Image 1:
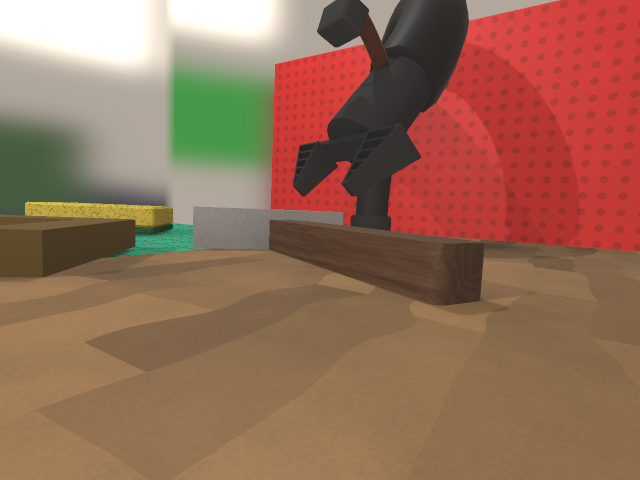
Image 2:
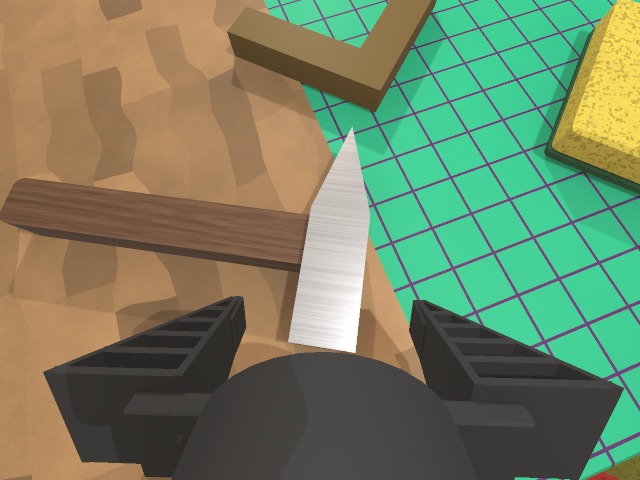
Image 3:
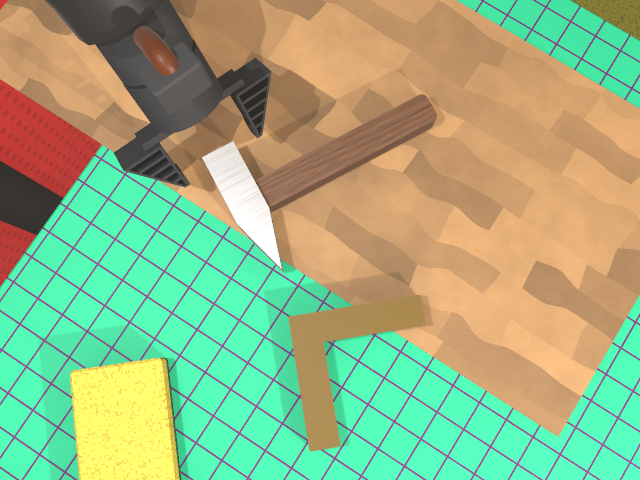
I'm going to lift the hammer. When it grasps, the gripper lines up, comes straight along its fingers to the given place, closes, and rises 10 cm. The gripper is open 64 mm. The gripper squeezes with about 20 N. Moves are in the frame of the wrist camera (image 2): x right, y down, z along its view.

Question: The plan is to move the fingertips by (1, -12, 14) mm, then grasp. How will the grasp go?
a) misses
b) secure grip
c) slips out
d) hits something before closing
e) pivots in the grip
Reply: a

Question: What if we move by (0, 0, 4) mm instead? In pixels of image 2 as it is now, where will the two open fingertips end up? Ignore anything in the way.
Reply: (247, 310) and (408, 313)

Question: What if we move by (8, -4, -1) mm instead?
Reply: (265, 302) and (432, 306)

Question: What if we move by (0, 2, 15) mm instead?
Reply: (252, 308) and (400, 311)

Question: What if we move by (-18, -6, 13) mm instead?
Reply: (209, 292) and (359, 295)

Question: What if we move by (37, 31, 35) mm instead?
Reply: (335, 357) and (464, 360)

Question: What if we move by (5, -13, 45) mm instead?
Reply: (273, 268) and (394, 270)

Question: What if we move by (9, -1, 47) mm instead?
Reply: (282, 290) and (402, 292)
